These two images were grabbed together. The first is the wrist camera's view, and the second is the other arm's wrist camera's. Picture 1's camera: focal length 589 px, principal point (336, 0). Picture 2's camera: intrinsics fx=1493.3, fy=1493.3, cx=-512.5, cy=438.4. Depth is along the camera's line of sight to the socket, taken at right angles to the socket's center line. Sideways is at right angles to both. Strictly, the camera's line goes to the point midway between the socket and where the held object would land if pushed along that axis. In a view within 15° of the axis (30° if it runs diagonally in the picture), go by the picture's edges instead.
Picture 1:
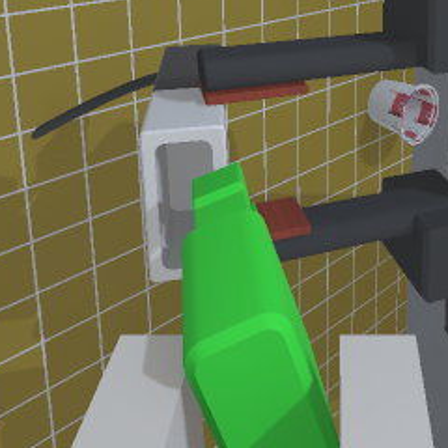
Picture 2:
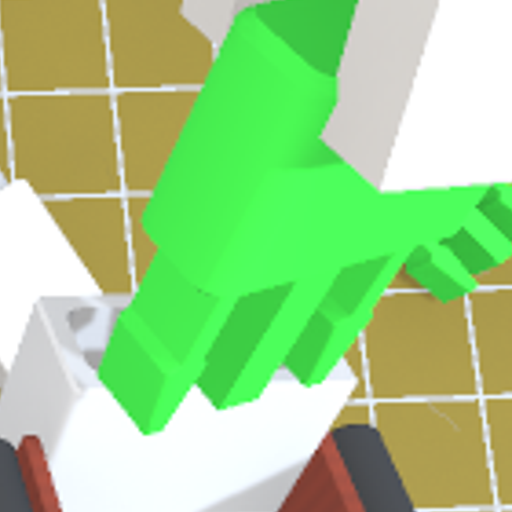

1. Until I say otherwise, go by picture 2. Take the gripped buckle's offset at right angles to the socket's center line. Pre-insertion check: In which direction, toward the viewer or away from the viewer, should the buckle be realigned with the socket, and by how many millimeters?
Away from the viewer, 7.2 mm

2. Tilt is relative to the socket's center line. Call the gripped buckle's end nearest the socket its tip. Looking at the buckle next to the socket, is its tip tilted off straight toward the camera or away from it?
Its tip is tilted off away from the camera.

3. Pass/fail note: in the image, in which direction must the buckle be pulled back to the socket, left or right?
Left

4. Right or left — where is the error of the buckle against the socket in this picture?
Right

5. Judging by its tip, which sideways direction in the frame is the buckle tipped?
Left

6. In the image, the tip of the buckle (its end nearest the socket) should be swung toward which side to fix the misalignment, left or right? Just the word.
right

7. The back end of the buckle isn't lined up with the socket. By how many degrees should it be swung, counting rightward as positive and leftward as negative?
-2°

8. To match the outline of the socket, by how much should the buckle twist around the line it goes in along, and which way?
Clockwise, 17°.
